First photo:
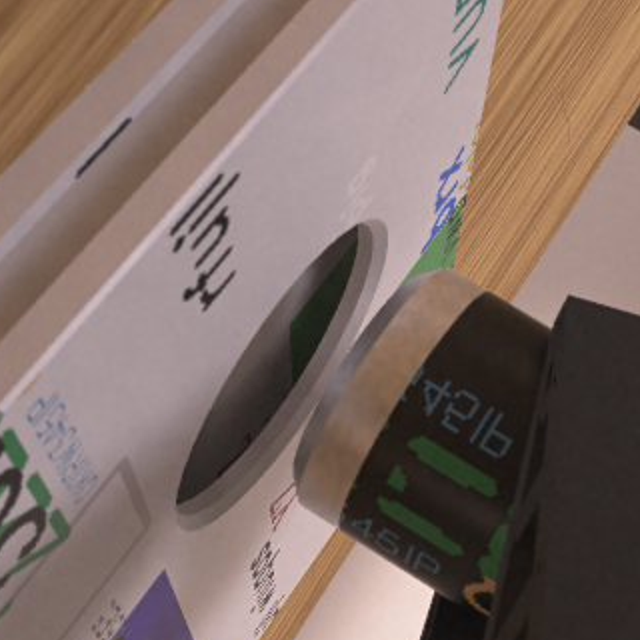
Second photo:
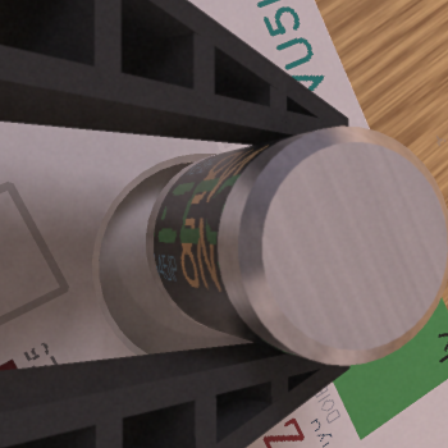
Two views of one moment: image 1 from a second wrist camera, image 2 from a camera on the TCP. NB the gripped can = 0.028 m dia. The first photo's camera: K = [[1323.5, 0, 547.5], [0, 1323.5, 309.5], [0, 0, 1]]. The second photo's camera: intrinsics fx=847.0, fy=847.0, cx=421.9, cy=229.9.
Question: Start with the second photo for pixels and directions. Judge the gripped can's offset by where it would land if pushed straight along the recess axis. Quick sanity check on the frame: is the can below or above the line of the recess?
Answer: Above
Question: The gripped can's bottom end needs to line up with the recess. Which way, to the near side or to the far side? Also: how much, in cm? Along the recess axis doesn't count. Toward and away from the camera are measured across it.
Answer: near side, 0.12 cm
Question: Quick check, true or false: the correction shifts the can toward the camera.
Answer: True
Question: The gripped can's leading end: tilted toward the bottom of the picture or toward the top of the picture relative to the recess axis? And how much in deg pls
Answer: 0°
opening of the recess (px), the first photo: (288, 375)
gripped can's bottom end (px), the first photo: (361, 376)
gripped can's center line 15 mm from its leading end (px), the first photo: (488, 454)
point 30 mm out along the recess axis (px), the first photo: (539, 529)
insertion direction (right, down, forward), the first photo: [-0.86, -0.51, 0.10]
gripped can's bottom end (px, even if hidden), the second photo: (231, 241)
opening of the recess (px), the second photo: (209, 264)
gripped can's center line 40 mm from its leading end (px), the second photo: (343, 245)
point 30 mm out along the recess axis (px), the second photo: (277, 270)
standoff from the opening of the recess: 0.68 cm
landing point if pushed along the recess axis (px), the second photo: (218, 241)
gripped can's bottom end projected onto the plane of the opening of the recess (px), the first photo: (305, 342)
